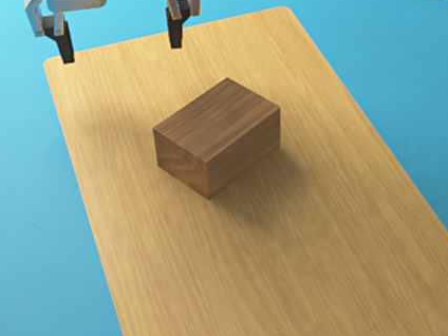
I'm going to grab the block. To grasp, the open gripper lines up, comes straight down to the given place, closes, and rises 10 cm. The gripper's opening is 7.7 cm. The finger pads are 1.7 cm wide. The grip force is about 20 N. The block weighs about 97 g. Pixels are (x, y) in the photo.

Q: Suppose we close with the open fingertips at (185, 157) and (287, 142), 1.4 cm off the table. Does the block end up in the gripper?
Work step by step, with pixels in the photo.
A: Way in: a finger hits the block at (183, 140).
Answer: No
